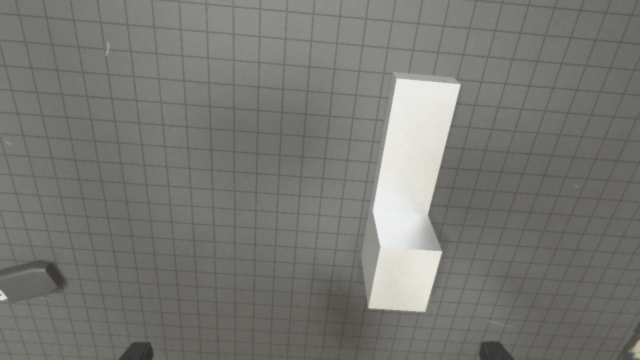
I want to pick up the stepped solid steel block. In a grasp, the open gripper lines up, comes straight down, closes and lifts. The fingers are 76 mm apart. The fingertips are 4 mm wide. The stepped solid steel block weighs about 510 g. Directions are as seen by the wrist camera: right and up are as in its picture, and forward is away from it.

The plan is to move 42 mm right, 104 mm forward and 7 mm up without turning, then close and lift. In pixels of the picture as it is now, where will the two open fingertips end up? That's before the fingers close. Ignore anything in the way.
(327, 247) and (489, 247)

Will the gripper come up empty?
No

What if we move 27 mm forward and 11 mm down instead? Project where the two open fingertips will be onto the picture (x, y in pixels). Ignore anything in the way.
(188, 351) and (446, 350)
